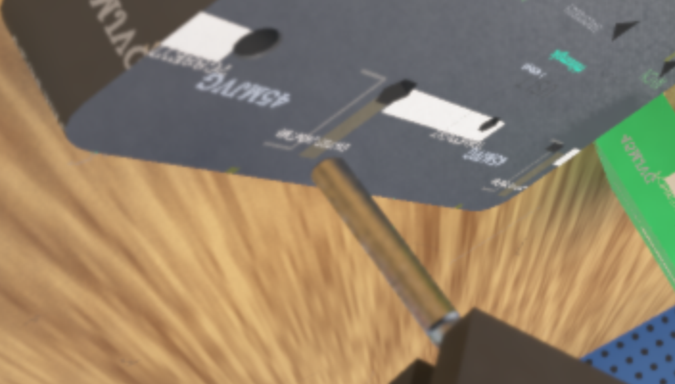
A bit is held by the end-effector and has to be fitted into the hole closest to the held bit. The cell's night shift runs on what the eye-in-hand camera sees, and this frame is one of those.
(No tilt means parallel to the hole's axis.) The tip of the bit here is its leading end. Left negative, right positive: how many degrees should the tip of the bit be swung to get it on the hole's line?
6°
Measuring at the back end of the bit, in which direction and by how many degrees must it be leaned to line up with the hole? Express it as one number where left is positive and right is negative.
+6°
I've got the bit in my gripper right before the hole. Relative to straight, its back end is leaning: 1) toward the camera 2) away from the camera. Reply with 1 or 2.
1
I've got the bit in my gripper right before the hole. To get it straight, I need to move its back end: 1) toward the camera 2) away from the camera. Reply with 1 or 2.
2
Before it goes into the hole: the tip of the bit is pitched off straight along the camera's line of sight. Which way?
Away from the lens
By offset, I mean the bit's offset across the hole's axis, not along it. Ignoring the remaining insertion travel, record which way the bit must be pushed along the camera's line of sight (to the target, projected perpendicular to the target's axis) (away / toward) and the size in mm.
Toward, 0.8 mm
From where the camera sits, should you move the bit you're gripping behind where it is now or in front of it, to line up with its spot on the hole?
In front
